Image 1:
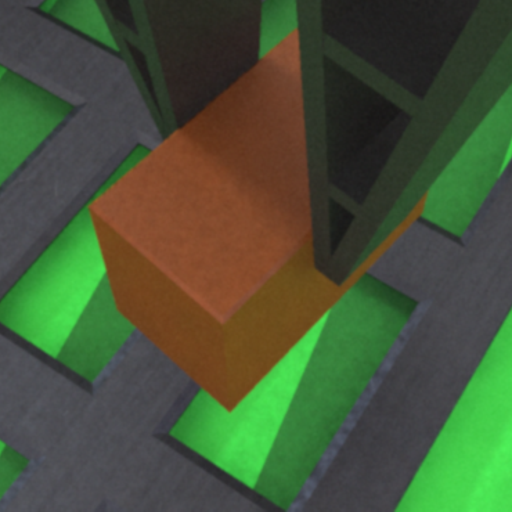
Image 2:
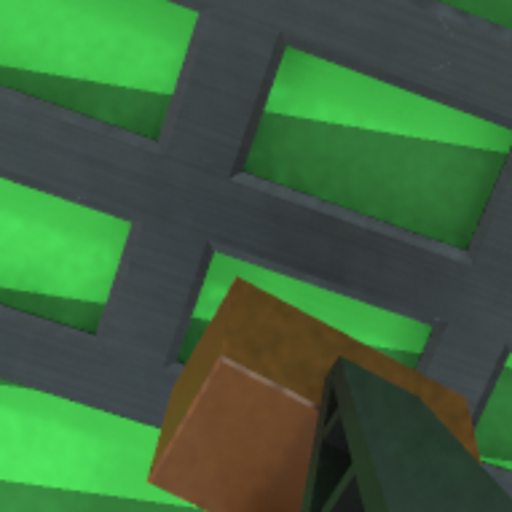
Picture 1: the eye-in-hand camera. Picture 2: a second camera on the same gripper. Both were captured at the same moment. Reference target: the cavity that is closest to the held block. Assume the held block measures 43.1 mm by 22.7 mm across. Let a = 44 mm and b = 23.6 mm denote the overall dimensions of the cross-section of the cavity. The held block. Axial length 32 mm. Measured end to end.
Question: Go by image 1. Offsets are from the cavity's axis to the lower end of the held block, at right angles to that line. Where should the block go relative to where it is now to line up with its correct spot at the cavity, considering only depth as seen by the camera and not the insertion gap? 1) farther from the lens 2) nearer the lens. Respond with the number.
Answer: 2

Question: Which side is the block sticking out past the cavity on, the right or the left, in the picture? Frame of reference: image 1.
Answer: left

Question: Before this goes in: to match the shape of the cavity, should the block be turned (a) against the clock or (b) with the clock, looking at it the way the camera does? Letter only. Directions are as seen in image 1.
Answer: a

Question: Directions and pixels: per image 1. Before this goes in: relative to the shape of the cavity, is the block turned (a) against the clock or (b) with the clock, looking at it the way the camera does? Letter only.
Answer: b

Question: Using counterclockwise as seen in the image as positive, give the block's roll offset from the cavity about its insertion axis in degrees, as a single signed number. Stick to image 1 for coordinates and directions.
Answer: -9
